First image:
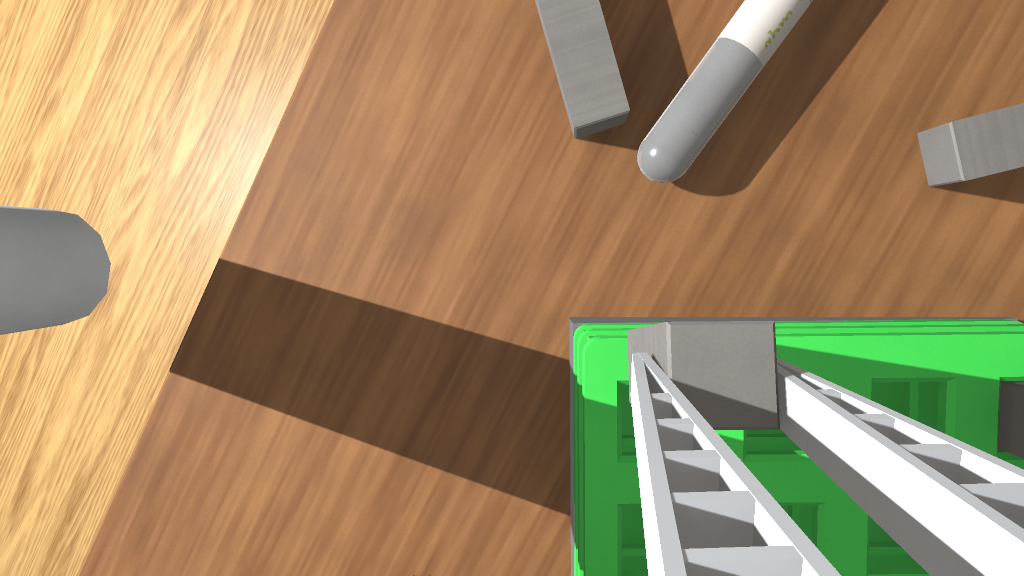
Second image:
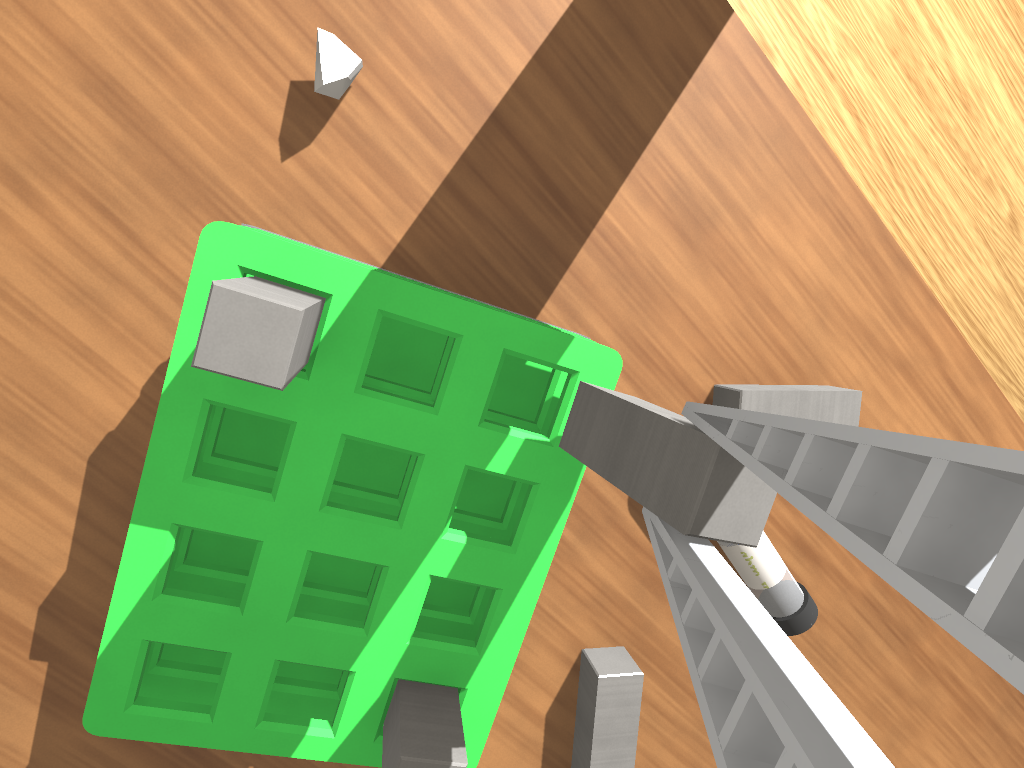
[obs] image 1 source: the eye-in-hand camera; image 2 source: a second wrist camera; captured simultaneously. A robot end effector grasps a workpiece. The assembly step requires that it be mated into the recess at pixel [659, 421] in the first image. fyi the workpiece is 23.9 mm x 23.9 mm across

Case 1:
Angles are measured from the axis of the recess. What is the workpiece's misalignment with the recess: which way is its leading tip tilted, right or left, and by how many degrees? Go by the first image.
Right, 3 degrees

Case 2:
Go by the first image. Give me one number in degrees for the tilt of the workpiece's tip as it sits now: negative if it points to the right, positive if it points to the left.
-3°

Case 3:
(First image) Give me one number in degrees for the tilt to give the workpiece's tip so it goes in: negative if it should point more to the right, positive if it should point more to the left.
+3°

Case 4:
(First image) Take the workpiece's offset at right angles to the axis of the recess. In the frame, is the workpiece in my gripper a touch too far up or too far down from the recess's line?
up

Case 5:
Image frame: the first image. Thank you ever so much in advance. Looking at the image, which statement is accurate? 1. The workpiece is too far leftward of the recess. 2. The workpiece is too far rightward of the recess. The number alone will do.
1

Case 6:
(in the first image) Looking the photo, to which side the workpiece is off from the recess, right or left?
Left

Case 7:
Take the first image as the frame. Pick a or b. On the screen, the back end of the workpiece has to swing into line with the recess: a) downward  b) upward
a

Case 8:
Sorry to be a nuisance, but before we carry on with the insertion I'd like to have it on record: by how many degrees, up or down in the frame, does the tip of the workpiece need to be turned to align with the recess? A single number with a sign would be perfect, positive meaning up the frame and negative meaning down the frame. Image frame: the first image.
+9°
